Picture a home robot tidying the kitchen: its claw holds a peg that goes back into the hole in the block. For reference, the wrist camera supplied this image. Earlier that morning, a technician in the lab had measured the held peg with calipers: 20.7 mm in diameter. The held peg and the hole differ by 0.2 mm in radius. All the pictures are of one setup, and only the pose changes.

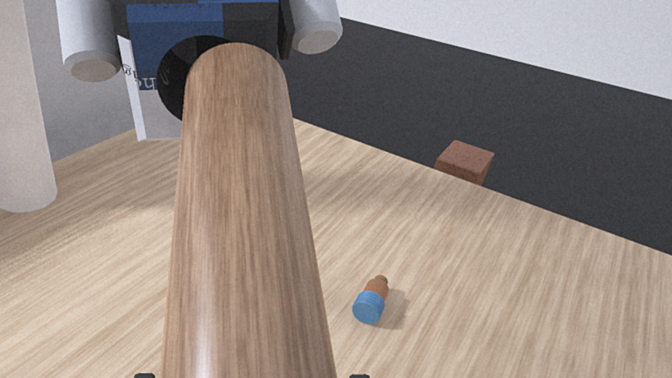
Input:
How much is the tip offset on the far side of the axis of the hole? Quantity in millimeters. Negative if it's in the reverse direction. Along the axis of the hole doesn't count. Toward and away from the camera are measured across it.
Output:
0.1

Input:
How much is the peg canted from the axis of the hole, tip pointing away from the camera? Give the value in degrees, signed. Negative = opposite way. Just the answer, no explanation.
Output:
-1
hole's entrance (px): (207, 84)
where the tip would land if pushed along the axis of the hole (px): (235, 83)

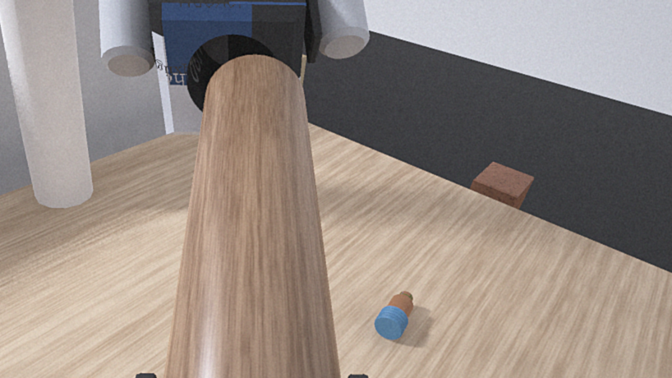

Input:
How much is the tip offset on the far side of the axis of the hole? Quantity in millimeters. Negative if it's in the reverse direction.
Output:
0.7

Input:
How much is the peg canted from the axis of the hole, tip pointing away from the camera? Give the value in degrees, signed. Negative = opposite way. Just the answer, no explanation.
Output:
0
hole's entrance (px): (234, 82)
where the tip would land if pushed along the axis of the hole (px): (255, 86)

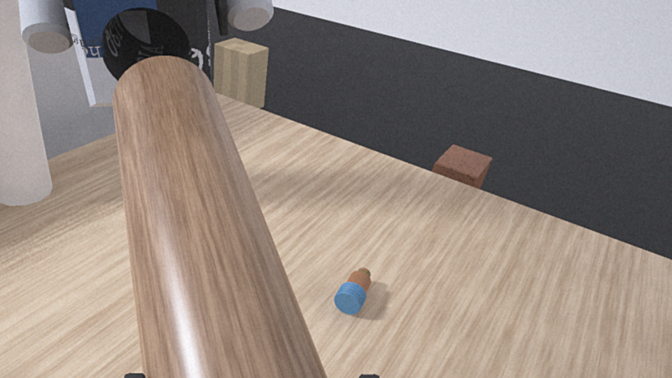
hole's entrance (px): (147, 53)
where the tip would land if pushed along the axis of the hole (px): (170, 54)

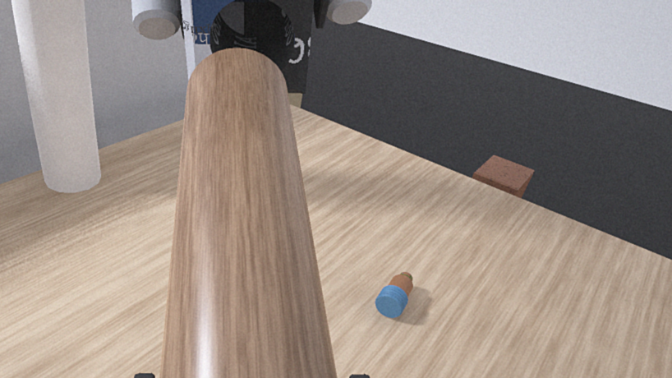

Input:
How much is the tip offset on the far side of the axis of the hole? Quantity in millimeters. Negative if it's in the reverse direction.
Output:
-0.1

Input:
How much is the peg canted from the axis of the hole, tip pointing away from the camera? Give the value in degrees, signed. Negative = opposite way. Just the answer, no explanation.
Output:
-1
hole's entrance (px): (252, 41)
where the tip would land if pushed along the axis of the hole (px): (240, 40)

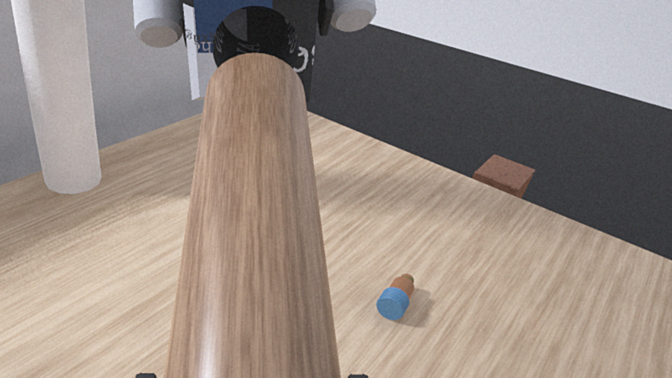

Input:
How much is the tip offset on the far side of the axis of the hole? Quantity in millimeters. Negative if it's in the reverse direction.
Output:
-0.1

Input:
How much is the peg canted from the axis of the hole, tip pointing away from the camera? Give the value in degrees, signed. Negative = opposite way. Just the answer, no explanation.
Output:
0
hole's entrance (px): (255, 50)
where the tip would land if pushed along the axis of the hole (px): (255, 50)
